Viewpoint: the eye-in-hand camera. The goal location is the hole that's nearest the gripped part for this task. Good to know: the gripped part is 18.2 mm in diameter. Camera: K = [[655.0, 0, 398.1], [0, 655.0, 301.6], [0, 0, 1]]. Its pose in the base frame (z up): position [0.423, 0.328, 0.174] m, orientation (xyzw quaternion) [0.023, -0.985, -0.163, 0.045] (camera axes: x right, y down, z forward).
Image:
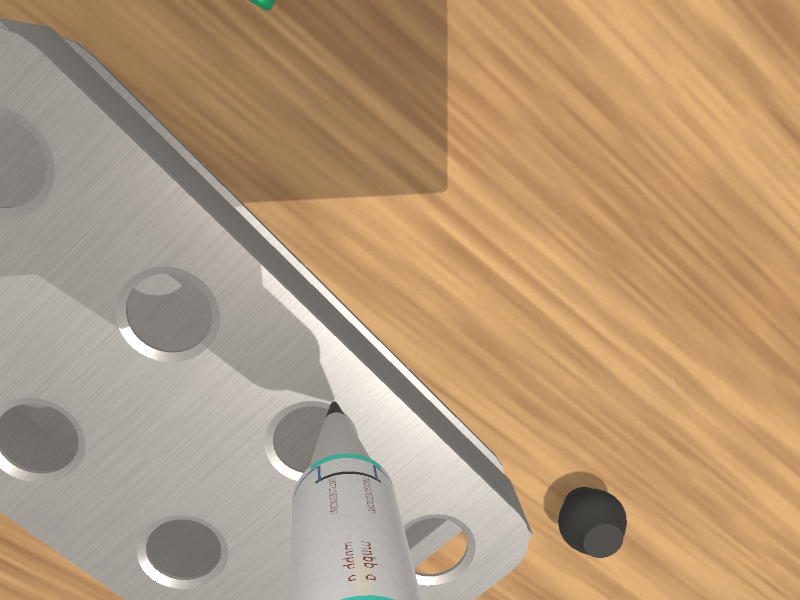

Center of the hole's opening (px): (311, 442)
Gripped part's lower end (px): (334, 404)
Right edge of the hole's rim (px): (350, 444)
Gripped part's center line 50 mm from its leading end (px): (346, 523)
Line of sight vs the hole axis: 31.0°
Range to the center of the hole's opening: 16.8 cm
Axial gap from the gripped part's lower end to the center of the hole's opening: 3 mm
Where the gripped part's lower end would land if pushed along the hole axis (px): (334, 400)
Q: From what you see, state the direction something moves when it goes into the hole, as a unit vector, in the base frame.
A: [0.00, 0.00, -1.00]
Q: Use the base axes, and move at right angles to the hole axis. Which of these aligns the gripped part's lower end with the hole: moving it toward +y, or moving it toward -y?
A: +y
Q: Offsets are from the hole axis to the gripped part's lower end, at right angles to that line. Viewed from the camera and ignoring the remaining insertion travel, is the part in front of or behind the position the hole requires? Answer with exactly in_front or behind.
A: in_front
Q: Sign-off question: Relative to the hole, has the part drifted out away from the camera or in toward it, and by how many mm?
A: In toward the camera, 12 mm
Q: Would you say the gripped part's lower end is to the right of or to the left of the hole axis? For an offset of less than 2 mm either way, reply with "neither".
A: Right
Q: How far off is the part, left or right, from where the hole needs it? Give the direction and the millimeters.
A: 5 mm right
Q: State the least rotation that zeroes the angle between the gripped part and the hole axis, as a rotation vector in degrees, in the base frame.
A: [-5, 3, 0]
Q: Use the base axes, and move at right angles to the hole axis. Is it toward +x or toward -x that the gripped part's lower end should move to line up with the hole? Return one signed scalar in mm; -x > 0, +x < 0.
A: -5
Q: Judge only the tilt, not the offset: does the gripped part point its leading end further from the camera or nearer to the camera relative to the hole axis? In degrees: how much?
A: Further, 4.8°
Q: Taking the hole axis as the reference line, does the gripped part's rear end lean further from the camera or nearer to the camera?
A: Nearer
